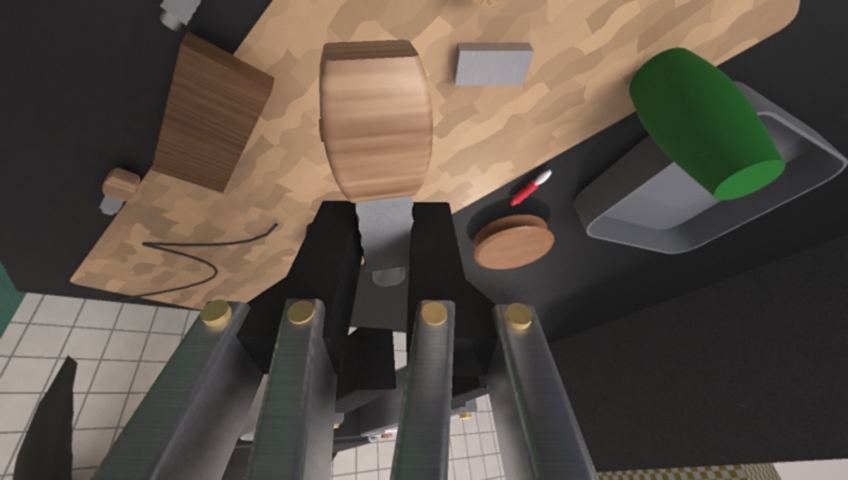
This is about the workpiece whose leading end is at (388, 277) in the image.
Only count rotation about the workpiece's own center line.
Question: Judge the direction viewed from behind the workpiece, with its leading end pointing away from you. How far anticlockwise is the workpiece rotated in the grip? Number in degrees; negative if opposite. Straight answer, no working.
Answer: 13
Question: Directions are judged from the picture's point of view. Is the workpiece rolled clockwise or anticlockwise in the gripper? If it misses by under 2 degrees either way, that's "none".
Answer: Anticlockwise
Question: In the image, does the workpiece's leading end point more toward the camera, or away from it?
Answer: Away
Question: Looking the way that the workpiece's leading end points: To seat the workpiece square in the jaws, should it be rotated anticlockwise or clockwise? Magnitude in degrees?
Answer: 13 degrees clockwise
